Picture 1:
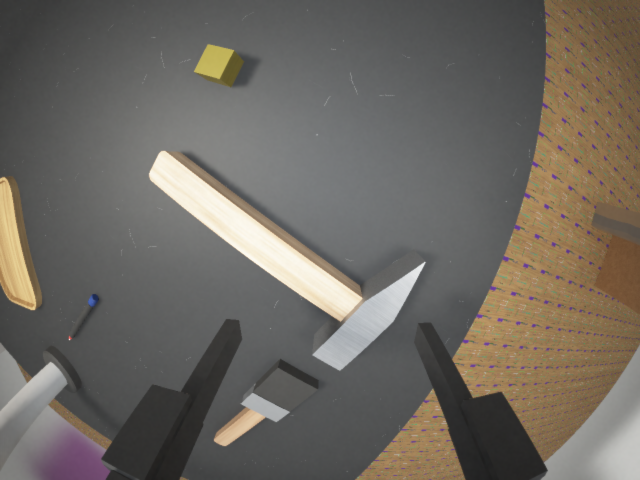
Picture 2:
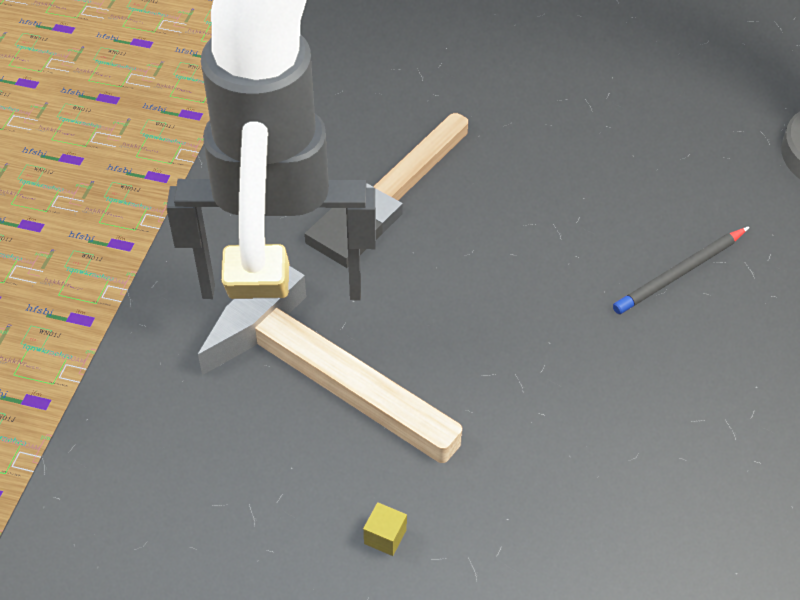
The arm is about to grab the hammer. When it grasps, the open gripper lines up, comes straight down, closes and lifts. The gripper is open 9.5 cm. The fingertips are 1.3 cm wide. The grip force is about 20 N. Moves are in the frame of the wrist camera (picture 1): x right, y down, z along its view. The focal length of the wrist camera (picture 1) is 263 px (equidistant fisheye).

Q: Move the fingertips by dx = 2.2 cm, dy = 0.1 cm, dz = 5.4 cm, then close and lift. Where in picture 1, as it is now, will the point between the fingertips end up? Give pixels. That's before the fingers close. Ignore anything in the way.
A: (356, 309)

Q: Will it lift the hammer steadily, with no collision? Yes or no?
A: Yes
